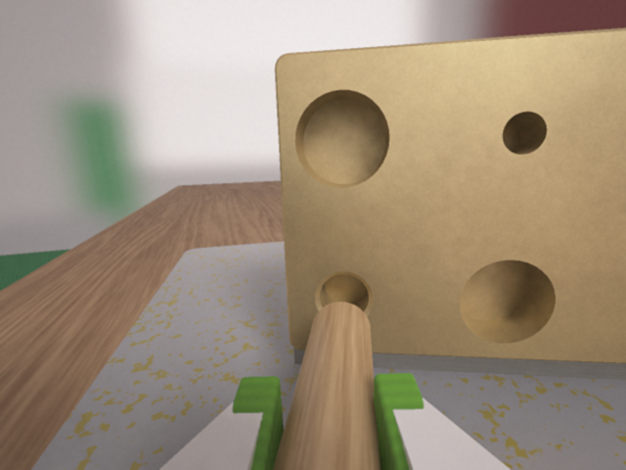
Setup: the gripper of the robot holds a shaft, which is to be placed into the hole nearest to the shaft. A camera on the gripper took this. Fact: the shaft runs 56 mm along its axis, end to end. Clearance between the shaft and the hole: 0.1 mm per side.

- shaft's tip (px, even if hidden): [341, 326]
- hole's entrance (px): [343, 299]
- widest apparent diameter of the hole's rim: 50 px
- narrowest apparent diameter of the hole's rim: 46 px
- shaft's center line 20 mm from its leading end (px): [337, 367]
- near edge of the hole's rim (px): [346, 275]
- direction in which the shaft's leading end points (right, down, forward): [0.12, -0.22, 0.97]
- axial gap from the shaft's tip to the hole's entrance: 15.9 mm
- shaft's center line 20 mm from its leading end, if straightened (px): [337, 367]
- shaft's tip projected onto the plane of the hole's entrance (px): [343, 303]

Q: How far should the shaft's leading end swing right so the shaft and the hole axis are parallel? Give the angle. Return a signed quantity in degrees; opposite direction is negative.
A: 0.0

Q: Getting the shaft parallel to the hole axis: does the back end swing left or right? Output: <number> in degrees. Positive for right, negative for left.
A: 0.0

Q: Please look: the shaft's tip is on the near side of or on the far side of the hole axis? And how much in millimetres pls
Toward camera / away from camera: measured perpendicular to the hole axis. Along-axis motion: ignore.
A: 1.7 mm to the far side
